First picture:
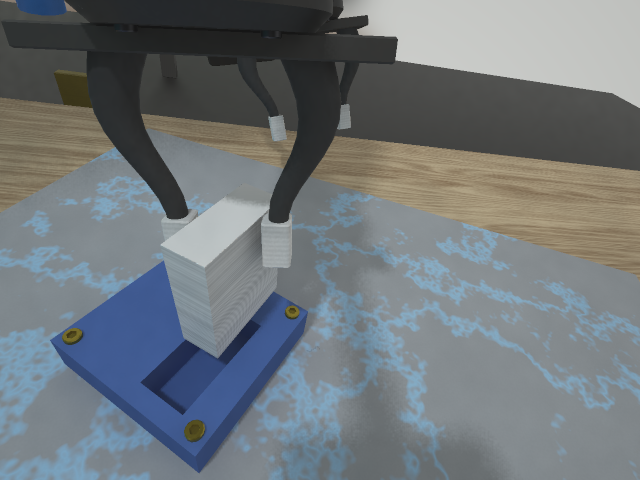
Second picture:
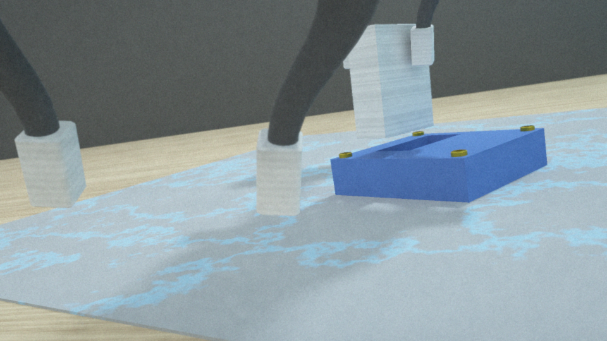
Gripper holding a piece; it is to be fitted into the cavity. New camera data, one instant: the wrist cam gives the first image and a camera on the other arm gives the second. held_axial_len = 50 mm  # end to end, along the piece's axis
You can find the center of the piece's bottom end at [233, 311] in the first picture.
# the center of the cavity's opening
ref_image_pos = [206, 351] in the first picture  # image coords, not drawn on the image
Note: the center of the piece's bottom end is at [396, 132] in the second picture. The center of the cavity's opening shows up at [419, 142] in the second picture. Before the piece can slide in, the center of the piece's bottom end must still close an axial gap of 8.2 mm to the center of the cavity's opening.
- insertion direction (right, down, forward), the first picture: [-0.15, 0.74, 0.66]
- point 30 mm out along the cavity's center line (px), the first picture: [201, 305]
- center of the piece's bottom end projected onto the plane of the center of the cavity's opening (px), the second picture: [398, 148]
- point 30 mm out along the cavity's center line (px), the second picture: [411, 83]
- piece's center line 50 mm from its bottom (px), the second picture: [387, 27]
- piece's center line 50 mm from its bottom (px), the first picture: [227, 219]
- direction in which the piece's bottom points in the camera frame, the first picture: [-0.12, 0.73, 0.67]
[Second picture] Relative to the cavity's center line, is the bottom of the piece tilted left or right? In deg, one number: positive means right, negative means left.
-2
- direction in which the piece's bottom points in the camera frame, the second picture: [0.12, 0.98, 0.15]
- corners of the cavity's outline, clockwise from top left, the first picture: [140, 382], [224, 303], [261, 325], [182, 415]
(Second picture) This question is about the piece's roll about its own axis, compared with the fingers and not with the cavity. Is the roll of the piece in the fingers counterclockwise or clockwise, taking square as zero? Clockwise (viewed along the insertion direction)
clockwise
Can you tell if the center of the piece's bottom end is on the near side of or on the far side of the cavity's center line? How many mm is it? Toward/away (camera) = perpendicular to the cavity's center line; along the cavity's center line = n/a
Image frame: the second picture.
near side, 13.8 mm
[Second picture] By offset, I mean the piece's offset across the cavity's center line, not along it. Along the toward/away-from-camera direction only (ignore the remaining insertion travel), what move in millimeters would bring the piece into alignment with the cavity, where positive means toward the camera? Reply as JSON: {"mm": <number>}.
{"mm": -13.8}
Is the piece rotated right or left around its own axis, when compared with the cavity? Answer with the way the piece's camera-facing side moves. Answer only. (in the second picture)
right
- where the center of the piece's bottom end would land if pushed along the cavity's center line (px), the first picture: [233, 322]
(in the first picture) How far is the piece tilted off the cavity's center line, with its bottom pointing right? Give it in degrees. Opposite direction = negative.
2
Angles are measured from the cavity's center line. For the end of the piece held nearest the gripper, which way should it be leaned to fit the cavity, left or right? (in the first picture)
right
